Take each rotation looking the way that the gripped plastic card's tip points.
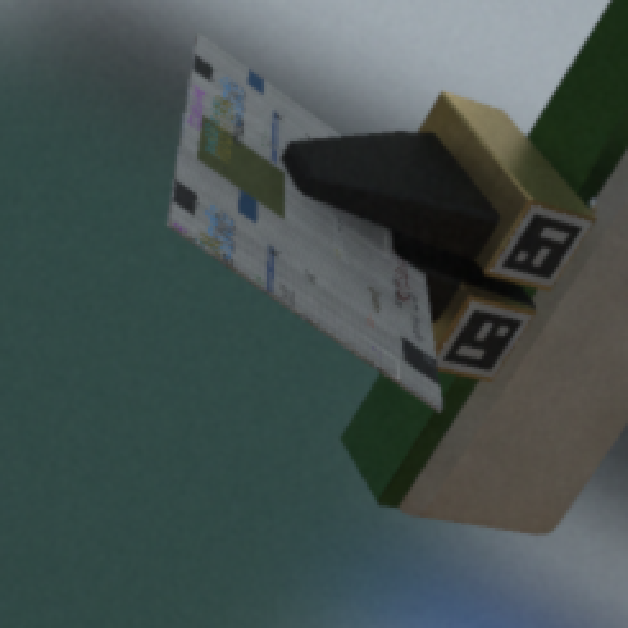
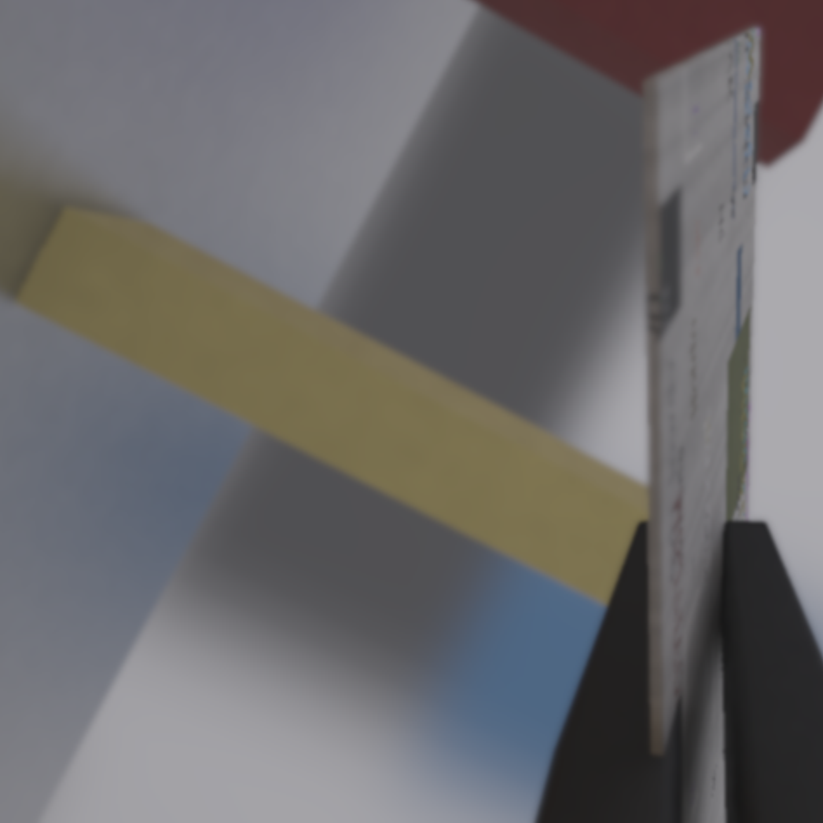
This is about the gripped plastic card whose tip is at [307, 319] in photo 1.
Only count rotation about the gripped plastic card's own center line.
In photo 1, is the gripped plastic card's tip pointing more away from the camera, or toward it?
toward
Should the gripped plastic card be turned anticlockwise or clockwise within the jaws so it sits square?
clockwise
